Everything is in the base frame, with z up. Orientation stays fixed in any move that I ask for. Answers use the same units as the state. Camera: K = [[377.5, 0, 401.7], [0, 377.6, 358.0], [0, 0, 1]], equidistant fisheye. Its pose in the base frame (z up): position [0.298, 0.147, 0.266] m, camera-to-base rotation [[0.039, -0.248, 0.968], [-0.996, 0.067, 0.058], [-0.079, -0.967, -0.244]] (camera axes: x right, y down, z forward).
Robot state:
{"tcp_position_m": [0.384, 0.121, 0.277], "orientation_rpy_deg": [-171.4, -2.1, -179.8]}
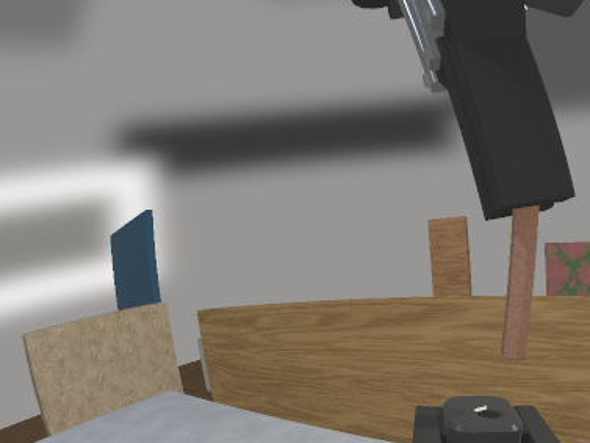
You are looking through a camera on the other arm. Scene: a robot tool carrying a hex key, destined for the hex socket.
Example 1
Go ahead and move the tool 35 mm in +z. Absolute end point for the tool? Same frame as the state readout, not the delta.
[0.384, 0.121, 0.312]
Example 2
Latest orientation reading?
[-171.4, -2.1, -179.8]
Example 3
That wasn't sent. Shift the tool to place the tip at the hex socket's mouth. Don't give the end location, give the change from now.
[0.000, 0.006, -0.014]
